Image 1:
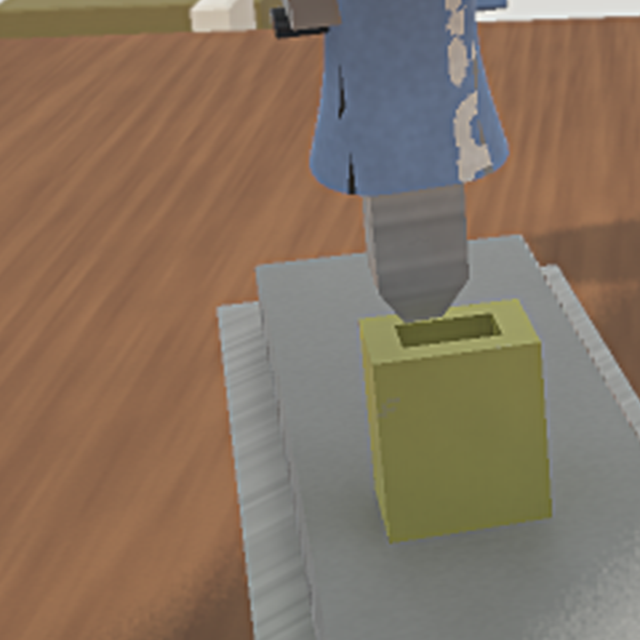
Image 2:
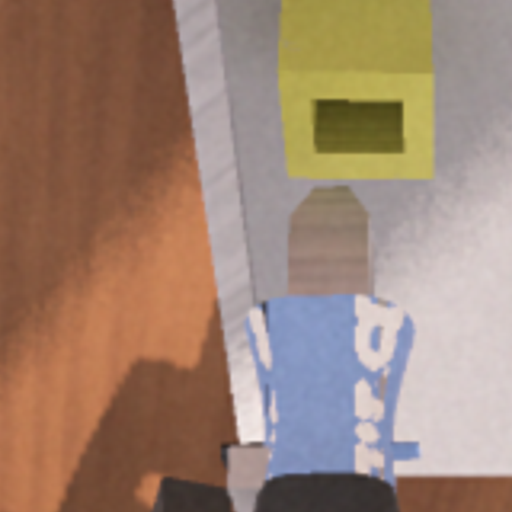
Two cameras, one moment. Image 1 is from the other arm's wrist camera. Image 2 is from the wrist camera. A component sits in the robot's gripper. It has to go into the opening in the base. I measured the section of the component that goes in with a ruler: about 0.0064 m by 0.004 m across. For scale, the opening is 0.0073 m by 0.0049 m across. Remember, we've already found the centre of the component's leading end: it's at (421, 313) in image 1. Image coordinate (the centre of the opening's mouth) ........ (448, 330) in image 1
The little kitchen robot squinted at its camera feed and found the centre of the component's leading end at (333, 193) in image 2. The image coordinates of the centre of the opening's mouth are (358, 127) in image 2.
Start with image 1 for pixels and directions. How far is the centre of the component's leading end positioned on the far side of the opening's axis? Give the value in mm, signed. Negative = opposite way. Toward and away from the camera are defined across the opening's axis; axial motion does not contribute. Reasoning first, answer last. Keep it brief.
Image 1: tip at (421, 313), opening at (448, 330)
Image 2: tip at (333, 193), opening at (358, 127)
Let g be the gap along the axis, d the offset away from image 1's camera, and s the offset to the right in image 1
s ≈ -1.8 mm
In image 1 it looks 1.3 mm out along the axis: 0.93 g + 0.36 d = 1.3
In image 2 it looks 5.1 mm out along the axis: 0.57 g - 0.82 d + 0.04 s = 5.1
Solving: g = 3.0 mm, d = -4.2 mm
So: -4.2
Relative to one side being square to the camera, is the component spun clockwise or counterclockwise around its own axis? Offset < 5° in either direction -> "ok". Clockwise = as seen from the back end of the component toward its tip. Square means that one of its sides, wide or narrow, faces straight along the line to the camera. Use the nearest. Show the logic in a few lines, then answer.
Across its tip, its midline runs from (402, 317) to (440, 310)
Square to the camera, that would run from (402, 315) to (440, 312)
So it's rolled about 9° counterclockwise
So: counterclockwise
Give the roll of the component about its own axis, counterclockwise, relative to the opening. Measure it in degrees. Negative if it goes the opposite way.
3
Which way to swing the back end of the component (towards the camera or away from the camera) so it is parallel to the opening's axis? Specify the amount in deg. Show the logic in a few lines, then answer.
If it were straight, the component would be seen about 70° from end-on
It's seen about 55° from end-on
Its back end leans 70 - 55 = 15° towards the camera, so its tip points away from the camera
So: 15° away
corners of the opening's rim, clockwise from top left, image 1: (394, 325), (491, 312), (502, 335), (402, 348)
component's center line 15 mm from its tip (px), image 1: (408, 131)
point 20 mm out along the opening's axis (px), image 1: (426, 68)
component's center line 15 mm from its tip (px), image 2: (330, 351)
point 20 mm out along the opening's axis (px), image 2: (356, 293)
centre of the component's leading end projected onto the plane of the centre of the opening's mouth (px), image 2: (333, 169)
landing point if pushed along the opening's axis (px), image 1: (425, 353)
